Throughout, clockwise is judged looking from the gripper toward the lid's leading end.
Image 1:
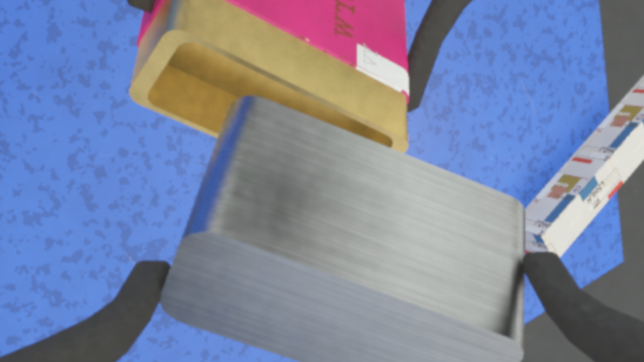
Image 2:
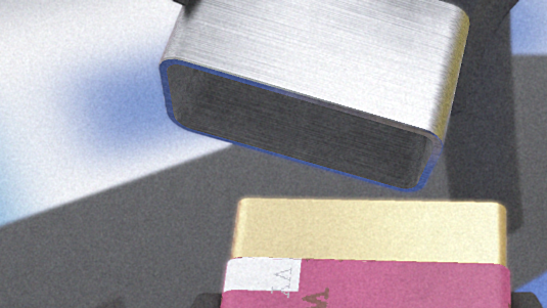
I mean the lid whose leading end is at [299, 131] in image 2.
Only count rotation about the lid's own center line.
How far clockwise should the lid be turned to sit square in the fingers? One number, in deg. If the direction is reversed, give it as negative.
-22
